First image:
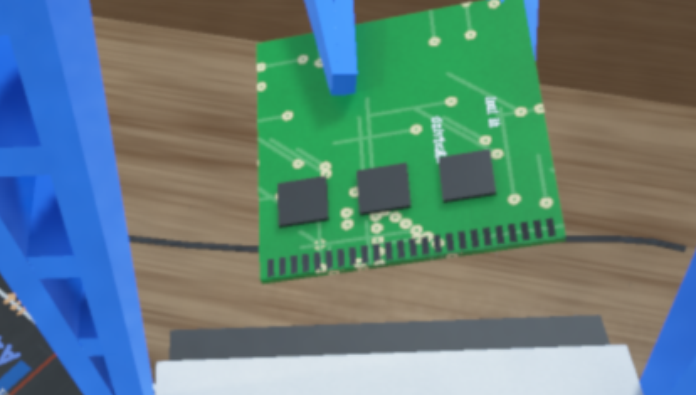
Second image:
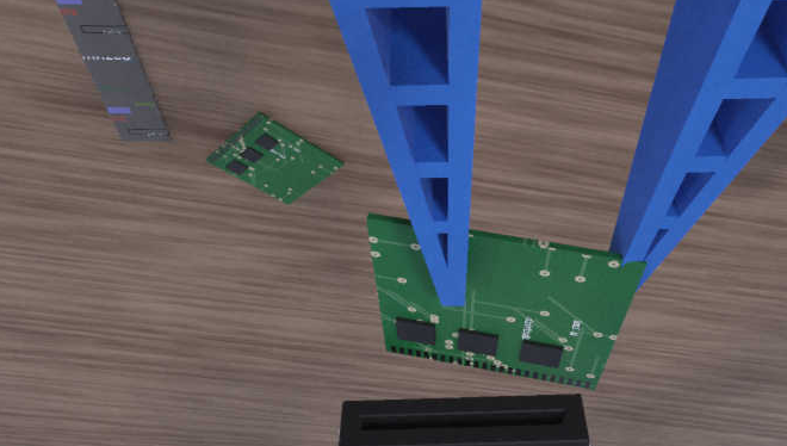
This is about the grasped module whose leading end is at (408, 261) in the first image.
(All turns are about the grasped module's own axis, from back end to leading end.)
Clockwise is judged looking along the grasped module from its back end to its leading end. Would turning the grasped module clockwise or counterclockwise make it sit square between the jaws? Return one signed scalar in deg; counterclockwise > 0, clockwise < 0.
13
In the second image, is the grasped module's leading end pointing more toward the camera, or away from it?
Away
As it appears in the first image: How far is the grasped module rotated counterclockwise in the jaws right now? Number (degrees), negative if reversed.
13
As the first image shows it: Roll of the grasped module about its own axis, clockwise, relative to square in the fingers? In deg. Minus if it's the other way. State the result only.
-13
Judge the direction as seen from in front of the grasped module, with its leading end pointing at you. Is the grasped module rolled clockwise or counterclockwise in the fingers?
Counterclockwise
